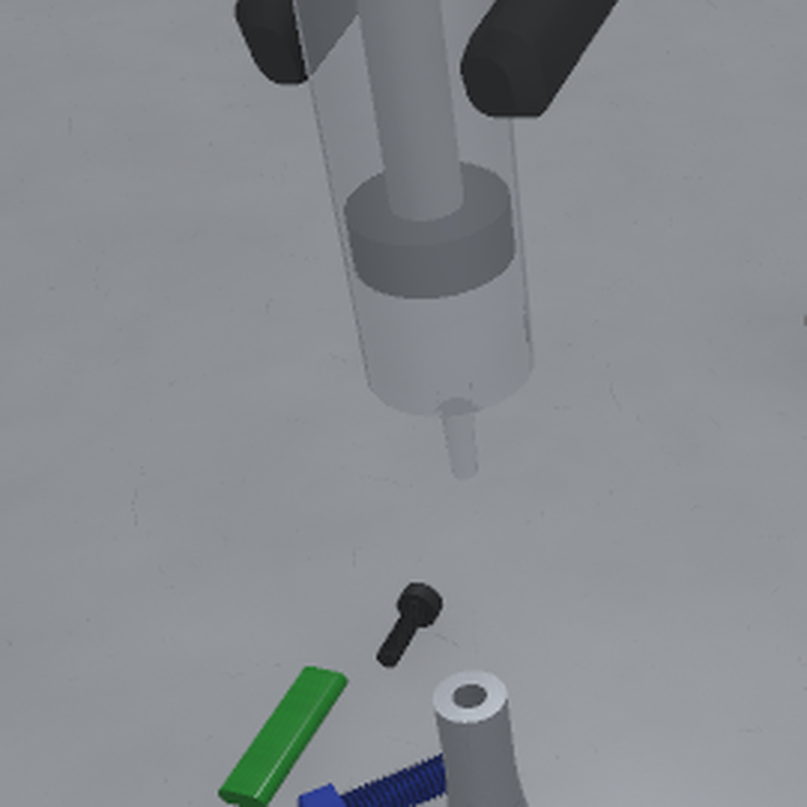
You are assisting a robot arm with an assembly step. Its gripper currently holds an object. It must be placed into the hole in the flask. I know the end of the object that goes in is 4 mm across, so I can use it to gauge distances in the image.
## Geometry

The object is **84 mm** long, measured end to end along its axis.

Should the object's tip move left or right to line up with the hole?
left

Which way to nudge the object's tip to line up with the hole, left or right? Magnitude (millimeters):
3.6 mm left

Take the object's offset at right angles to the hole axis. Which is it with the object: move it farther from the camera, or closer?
Move it closer to the camera, 5.3 mm.

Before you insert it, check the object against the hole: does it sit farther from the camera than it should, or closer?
Farther

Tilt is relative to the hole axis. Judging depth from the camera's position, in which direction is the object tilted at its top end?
Toward the camera's position
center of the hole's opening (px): (469, 696)
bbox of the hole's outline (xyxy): [452, 684, 487, 708]
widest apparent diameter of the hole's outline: 35 px
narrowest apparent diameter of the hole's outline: 24 px

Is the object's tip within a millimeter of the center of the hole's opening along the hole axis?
no
